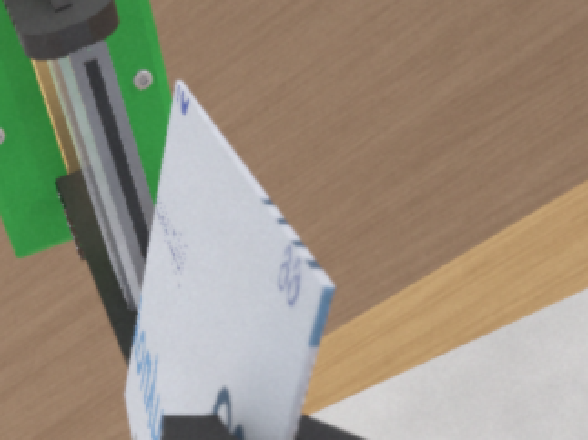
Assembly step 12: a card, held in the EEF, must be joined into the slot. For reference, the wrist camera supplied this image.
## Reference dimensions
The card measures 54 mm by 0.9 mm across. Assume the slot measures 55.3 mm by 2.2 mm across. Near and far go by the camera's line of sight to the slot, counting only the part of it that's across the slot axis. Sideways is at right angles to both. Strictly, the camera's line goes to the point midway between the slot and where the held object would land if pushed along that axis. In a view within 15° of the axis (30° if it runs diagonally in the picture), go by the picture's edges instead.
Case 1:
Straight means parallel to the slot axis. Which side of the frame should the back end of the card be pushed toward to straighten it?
Right
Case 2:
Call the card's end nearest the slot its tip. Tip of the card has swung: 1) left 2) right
2
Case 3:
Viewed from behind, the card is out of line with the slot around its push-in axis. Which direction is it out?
Clockwise
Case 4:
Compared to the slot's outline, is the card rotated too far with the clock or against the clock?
with
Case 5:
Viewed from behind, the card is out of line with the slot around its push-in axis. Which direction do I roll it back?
Counterclockwise
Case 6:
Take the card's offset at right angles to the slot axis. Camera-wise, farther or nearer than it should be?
Farther
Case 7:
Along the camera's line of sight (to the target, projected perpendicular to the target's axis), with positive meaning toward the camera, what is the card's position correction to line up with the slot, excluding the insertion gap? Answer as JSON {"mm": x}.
{"mm": 3.0}
